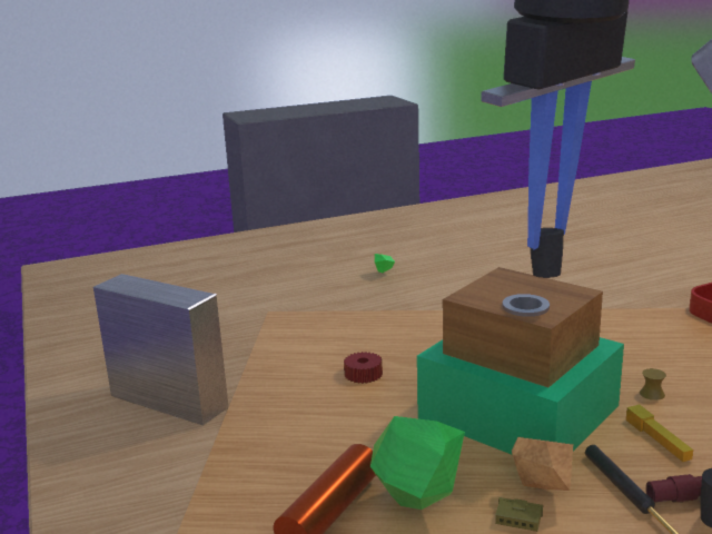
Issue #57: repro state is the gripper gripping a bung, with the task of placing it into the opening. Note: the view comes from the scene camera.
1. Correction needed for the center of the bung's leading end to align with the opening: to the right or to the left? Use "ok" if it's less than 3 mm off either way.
Left
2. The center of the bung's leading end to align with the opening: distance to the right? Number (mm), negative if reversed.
-12.3
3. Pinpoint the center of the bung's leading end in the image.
(546, 274)
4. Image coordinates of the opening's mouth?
(525, 303)
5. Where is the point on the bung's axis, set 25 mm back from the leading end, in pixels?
(546, 235)
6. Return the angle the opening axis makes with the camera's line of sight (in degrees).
67°
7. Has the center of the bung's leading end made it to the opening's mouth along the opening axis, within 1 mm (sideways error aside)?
No
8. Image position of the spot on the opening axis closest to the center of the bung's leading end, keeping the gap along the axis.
(527, 273)
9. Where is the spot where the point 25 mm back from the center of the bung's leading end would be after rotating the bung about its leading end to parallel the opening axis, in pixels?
(548, 237)
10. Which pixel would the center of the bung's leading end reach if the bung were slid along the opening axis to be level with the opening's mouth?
(545, 304)
